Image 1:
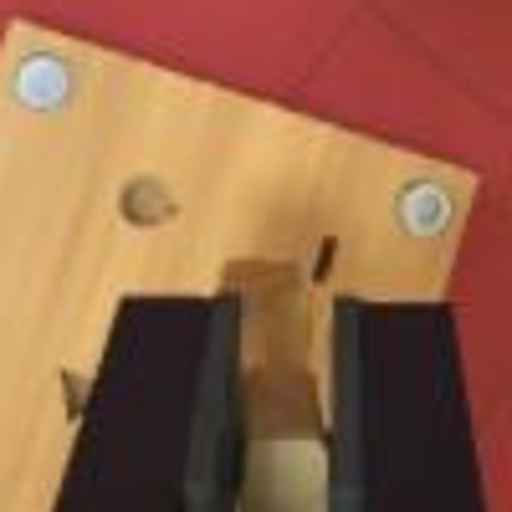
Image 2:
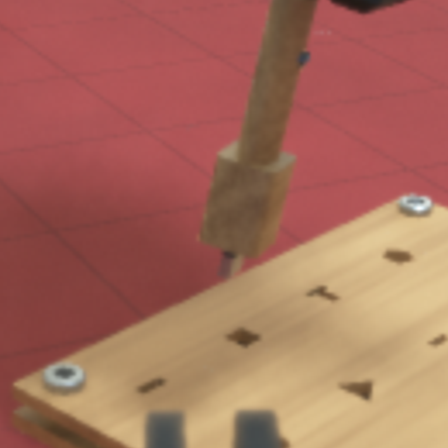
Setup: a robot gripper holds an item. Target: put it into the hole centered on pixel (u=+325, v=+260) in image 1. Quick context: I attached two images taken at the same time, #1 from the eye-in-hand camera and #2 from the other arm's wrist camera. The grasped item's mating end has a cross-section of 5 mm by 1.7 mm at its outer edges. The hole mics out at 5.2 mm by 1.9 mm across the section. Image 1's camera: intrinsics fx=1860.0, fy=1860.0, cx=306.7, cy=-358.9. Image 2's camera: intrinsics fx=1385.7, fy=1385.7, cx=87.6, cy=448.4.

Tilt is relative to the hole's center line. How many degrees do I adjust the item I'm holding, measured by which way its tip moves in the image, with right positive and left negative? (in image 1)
-7°

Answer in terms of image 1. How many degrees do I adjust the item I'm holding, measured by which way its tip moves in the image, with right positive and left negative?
-7°

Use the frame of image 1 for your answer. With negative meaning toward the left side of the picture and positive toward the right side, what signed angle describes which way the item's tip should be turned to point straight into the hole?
-7°

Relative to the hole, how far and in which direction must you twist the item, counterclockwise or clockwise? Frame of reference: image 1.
Twist it 18° clockwise.

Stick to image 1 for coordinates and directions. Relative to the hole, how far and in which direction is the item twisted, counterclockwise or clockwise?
It's twisted 18° counterclockwise.

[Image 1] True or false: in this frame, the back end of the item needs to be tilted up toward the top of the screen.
True

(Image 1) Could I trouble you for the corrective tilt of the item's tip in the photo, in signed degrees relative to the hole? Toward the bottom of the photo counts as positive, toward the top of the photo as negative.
+5°

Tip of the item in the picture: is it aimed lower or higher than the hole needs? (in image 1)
higher

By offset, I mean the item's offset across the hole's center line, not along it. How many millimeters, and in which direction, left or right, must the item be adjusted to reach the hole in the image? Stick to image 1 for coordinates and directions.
11.0 mm, right
